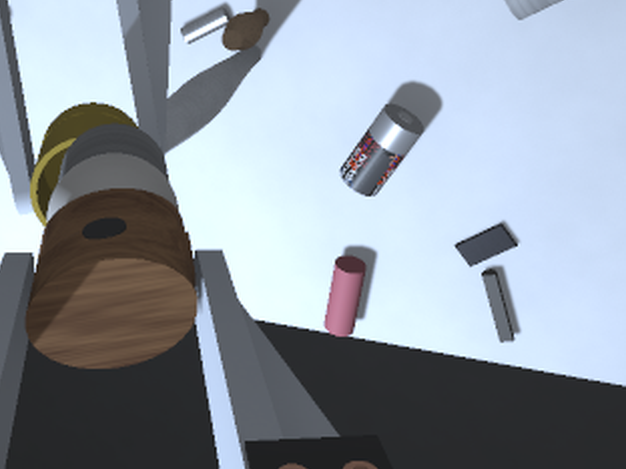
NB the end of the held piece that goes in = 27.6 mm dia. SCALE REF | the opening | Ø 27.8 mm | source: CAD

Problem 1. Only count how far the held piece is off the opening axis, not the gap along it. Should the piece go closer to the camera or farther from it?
Farther
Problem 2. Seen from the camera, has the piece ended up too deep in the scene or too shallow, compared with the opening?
Too shallow
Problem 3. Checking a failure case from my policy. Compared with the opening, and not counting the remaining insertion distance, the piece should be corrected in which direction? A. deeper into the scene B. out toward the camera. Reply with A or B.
A
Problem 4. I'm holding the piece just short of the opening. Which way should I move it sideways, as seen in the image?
Left.
